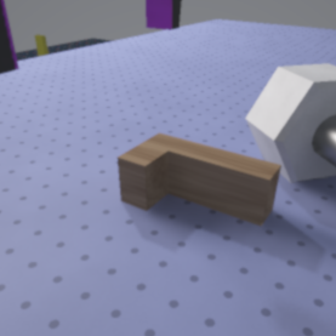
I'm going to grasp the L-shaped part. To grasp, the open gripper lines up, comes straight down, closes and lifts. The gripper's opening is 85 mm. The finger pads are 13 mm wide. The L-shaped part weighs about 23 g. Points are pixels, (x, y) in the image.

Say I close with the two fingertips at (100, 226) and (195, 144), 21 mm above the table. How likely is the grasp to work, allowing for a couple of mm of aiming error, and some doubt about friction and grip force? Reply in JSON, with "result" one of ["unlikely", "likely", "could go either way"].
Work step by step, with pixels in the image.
Way in: clear.
The fingers overlap it by 5 mm from their tips.
Width at the pads: 38 mm
Once gripped, the pads press on it about 5° from head-on.
Weight: about 23 g
Center of mass: (192, 176), 10 mm horizontally from the middle of where it's gripped
The pads can hold that.
Answer: {"result": "likely"}
